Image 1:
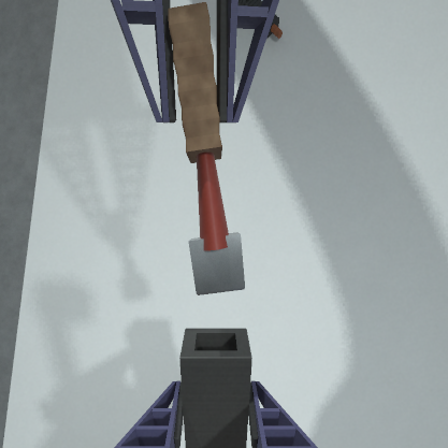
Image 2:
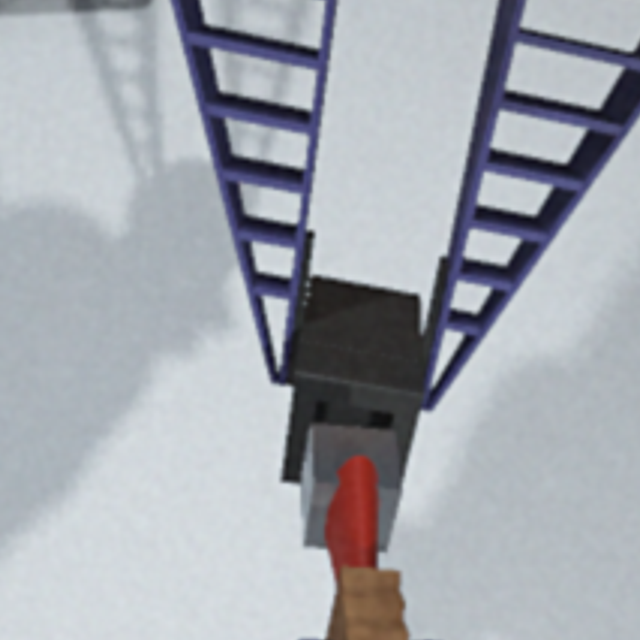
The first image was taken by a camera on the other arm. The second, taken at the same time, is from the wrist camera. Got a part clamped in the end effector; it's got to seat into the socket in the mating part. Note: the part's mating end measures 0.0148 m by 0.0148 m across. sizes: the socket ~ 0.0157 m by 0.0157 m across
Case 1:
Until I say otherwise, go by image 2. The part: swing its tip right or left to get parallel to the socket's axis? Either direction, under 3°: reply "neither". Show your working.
Tip at [346, 458]
30 mm back along its center line: [357, 584]
If it were straight, that would be at [338, 564]
The difference has a component of 21.4 px right
At about 6.37 px/mm, that's 21.4 / 6.37 = 3.4 mm
Its tail end leans asin(3.4 / 30) = 7° that way, so its tip points left
Answer: right

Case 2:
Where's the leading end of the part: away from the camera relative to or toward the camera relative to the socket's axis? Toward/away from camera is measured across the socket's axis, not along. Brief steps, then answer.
Image 2: tip at [346, 458], socket at [349, 440]
Image 1: tip at [220, 288], socket at [215, 341]
Let g be the gap along the axis, d the offset away from image 2's camera, and s the offset to the right in image 2
s ≈ -0.4 mm
In image 2 it looks 3.1 mm out along the axis: 0.52 g + 0.85 d = 3.1
In image 1 it looks 16.9 mm out along the axis: 0.9 g + 0.43 d - 0.04 s = 16.9
Solving: g = 24.0 mm, d = -11.1 mm
Answer: toward

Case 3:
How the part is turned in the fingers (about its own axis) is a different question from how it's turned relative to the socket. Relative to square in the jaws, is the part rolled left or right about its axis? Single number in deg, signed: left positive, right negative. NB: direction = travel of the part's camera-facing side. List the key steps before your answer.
Across its tip, its midline runs from [306, 455] to [384, 462]
Square in the fingers, that would run from [306, 460] to [385, 457]
So it's rolled about 9° right
Answer: -9

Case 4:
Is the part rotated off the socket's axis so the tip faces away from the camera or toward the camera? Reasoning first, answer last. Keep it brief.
If it were straight, the part would be seen about 33° from end-on
It's seen about 41° from end-on
Its tail end leans 41 - 33 = 8° away from the camera, so its tip points toward the camera
Answer: toward
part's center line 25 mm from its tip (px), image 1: [210, 200]
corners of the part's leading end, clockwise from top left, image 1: [199, 287], [240, 281], [244, 289], [197, 295]
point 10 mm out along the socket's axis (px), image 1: [215, 316]
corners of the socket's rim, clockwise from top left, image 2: [316, 399], [394, 413], [380, 479], [306, 467]
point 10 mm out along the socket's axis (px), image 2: [347, 468]
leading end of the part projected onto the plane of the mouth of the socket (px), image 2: [351, 391]
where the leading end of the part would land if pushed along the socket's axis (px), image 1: [220, 354]

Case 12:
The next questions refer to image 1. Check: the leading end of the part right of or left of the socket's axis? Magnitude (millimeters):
1.5 mm right

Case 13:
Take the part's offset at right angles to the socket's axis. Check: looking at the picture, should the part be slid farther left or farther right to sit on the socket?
Farther left
